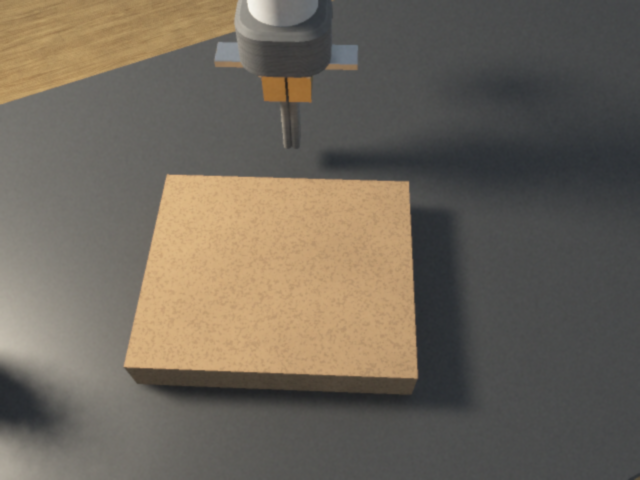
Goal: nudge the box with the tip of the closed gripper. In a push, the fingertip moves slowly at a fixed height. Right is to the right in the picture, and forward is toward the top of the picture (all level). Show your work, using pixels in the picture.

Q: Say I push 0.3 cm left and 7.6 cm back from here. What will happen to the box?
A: Center of mass: (280, 277)
Path: (292, 139) to (286, 213)
Looking along the push, its line passes 0.1 cm left of the center of mass.
That leaves almost no lever to turn it.
Answer: It slides along with almost no turn.
